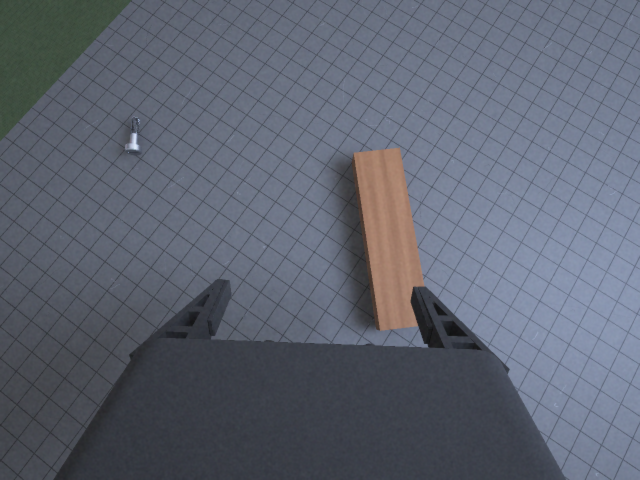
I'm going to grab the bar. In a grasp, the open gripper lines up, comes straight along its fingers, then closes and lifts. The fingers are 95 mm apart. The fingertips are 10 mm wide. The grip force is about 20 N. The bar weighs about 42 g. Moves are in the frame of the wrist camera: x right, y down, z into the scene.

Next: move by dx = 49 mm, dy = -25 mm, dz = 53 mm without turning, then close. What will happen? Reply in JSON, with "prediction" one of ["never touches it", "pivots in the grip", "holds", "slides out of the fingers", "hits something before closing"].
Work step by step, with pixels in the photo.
Open fingertips: (323, 239) and (463, 244)
Their height above the table: 18 mm
Way in: clear.
The fingers overlap it by 2 mm from their tips.
Width at the pads: 34 mm
Once gripped, the pads press on it about 10° from head-on.
Weight: about 42 g
Center of mass: (388, 236)
The pads can hold that.
Answer: {"prediction": "holds"}
